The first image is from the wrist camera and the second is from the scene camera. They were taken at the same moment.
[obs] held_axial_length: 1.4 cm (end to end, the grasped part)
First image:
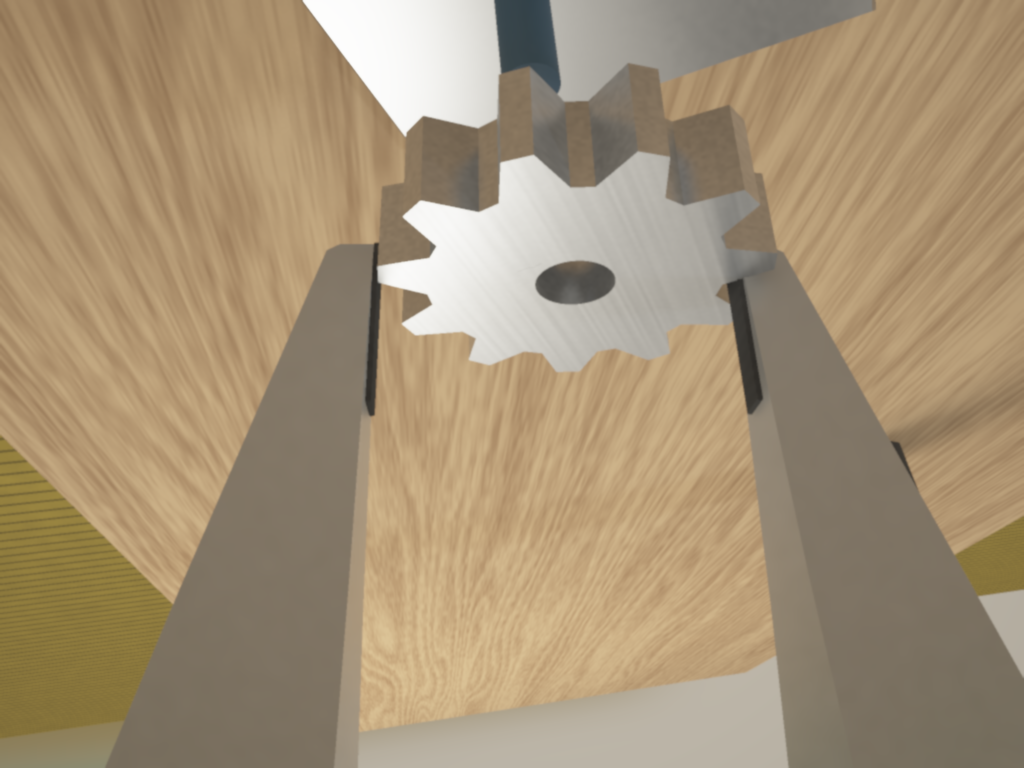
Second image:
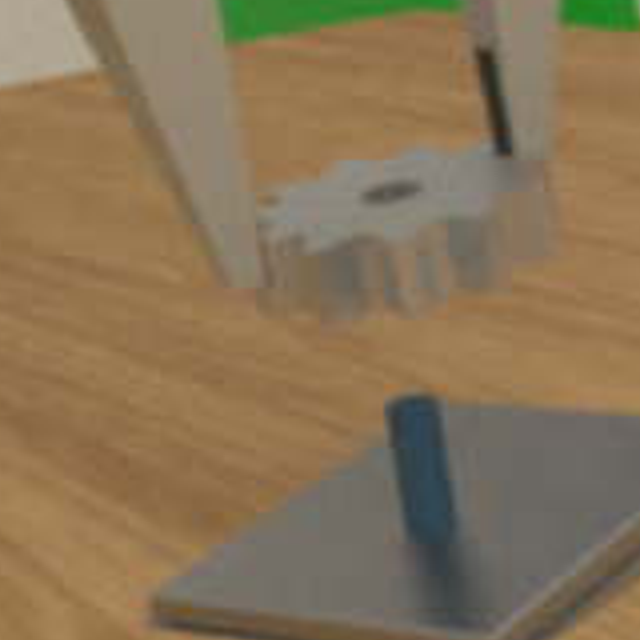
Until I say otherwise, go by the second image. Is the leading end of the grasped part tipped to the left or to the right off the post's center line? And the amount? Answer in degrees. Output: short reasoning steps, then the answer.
Leading end at [406, 266]
10 mm back along its center line: [395, 214]
If it were straight, that would be at [397, 213]
The difference has a component of 2.3 px to the left
At about 5.61 px/mm, that's 2.3 / 5.61 = 0.4 mm
Its tail end leans asin(0.4 / 10) = 2° that way, so its leading end points to the right
So: Right, 2 deg
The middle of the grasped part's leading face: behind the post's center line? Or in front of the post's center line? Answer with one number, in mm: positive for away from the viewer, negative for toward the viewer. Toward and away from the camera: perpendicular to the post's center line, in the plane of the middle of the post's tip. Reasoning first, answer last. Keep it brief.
The second image: leading end at [406, 266], post at [411, 403]
The first image: leading end at [570, 205], post at [531, 86]
Let g be the gap along the axis, d the offset away from the second image's camera, and s the offset to the right in the second image
s ≈ 3.3 mm
In the second image it looks 24.2 mm out along the axis: 0.94 g + 0.33 d = 24.2
In the first image it looks 18.0 mm out along the axis: 0.71 g - 0.56 d + 0.44 s = 18.0
Solving: g = 25.0 mm, d = 2.1 mm
So: +2.1
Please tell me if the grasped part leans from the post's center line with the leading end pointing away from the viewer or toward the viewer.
Away
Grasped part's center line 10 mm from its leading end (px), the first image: [573, 260]
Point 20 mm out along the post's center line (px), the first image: [542, 180]
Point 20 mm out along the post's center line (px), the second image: [393, 299]
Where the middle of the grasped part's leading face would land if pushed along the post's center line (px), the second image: [428, 397]
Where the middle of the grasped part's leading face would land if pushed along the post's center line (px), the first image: [554, 85]
